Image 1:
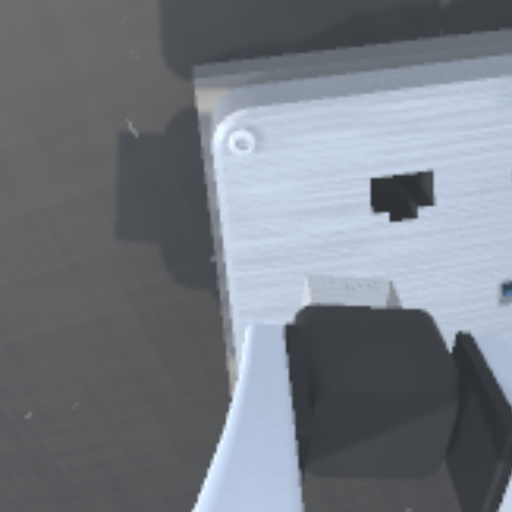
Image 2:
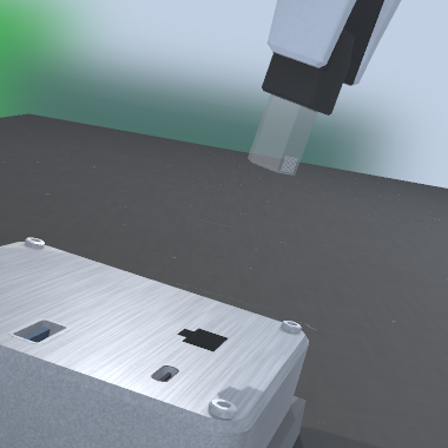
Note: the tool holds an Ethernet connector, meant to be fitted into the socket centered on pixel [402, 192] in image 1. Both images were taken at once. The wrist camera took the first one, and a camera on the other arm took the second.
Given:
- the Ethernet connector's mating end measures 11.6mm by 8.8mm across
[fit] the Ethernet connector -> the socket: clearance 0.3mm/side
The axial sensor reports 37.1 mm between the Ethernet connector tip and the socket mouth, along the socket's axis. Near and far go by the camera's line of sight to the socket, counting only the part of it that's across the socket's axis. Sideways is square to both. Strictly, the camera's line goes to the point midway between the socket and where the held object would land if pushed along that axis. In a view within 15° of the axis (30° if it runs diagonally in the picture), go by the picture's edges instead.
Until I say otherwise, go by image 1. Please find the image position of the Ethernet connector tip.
[345, 297]
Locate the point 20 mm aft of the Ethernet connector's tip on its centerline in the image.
[364, 372]
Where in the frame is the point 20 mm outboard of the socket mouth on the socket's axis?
[432, 236]
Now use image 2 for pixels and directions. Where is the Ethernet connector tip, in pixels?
[272, 169]
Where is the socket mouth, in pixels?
[205, 339]
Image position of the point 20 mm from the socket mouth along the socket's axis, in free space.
[229, 251]
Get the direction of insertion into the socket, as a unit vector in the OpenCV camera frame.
[-0.26, 0.93, 0.27]
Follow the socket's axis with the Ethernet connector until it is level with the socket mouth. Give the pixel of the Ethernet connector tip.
[230, 323]
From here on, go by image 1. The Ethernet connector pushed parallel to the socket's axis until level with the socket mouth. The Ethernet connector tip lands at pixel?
[311, 198]
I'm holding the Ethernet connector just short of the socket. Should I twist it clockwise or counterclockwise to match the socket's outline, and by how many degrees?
Counterclockwise, 11 degrees.
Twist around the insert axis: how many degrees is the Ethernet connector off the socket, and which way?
11°, clockwise
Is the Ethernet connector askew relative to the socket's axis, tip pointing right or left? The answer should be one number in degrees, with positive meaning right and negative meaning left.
+1
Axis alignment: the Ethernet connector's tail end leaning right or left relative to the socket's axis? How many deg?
1° left
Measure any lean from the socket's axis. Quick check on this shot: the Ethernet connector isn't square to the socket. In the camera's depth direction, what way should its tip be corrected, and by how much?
Toward the camera, 5°
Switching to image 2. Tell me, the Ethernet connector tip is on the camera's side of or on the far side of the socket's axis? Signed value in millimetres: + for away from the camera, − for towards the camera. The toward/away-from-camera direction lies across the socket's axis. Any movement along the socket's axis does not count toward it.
+16.5
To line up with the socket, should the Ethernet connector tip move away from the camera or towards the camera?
towards
